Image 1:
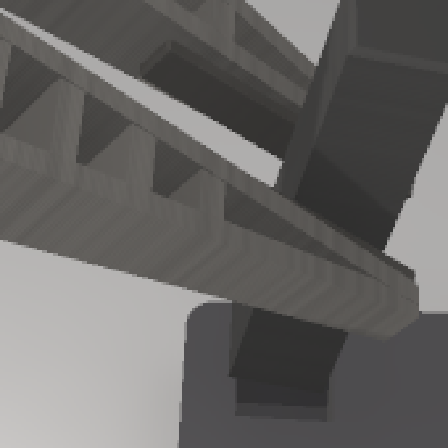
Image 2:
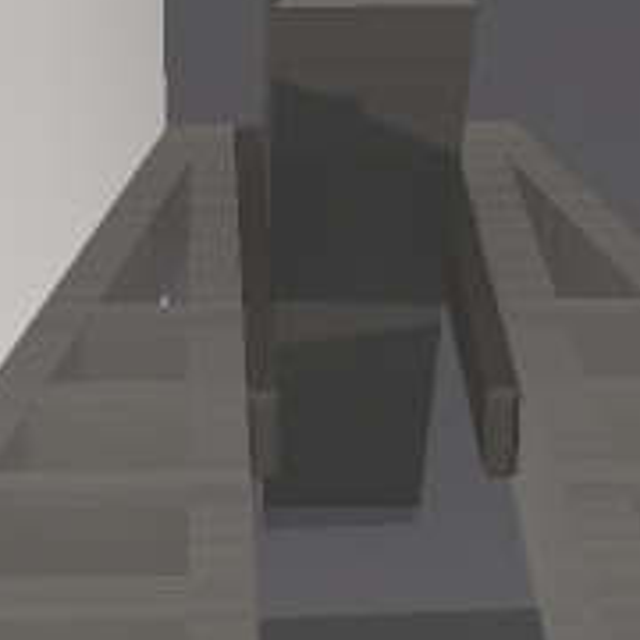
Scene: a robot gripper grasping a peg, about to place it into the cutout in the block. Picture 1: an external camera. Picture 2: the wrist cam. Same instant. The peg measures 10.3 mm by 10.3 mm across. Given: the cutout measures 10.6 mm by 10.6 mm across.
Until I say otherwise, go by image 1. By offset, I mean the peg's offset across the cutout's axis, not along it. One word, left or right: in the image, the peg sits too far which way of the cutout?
left
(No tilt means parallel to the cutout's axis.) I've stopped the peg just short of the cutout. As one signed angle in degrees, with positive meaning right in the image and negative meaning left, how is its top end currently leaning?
11°
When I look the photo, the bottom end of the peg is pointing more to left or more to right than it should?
left
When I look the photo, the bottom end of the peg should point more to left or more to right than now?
right
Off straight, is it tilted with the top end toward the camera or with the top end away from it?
Top toward
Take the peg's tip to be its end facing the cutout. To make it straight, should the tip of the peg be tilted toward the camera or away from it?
The tip should be tilted 3° toward the camera.
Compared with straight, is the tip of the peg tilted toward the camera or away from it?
The tip is tilted 3° away from the camera.
